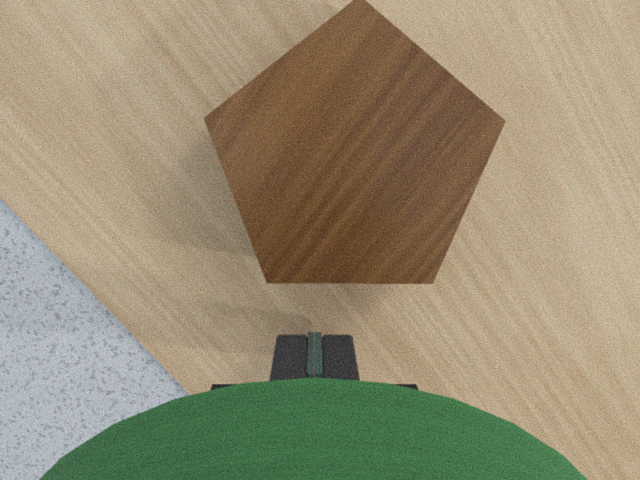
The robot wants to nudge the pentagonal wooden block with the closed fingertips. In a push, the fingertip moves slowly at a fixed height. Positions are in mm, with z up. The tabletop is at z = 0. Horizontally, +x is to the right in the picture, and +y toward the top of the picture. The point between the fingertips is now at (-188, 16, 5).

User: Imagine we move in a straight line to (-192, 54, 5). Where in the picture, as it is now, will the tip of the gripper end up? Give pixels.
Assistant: (297, 213)

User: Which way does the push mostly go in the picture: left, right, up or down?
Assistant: up

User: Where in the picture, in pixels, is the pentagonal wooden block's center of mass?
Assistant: (350, 164)

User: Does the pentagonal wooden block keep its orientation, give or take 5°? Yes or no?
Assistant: No
